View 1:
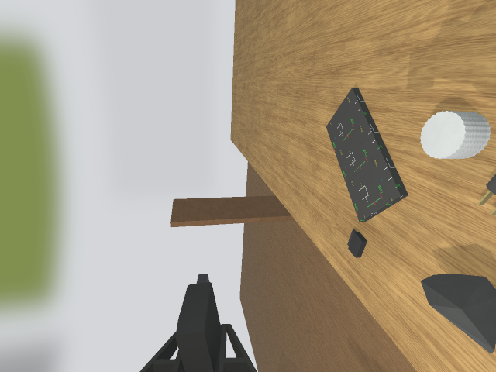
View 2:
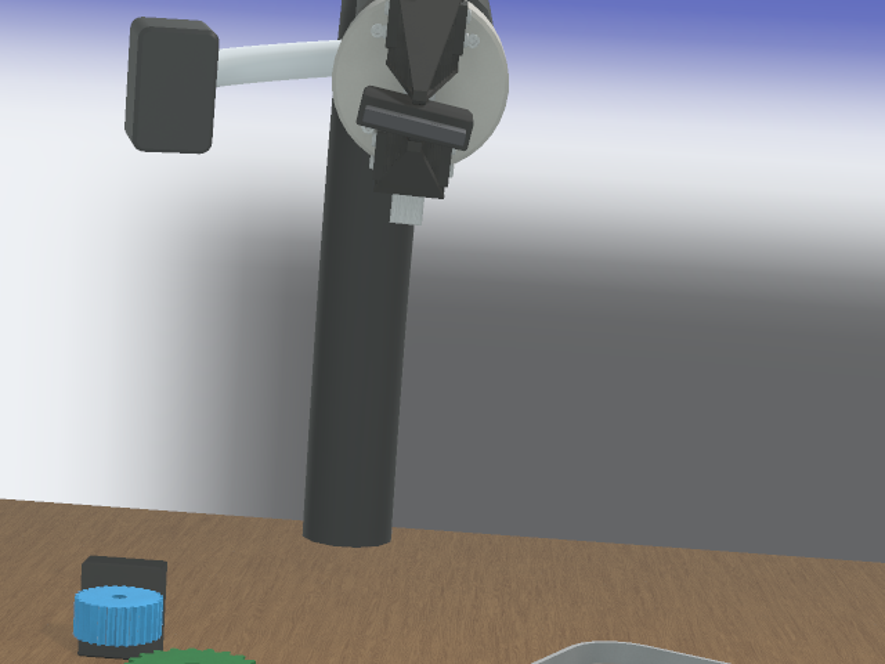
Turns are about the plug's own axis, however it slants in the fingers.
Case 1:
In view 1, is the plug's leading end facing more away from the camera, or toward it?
Away

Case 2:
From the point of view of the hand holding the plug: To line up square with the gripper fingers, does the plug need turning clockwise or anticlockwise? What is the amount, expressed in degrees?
Clockwise, 7.9°

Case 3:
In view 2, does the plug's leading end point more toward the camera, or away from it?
Toward

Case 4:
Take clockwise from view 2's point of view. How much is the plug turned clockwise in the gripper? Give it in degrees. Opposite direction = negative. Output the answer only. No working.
7.9

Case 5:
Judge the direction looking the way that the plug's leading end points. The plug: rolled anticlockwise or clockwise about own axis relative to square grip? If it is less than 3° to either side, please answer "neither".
Anticlockwise
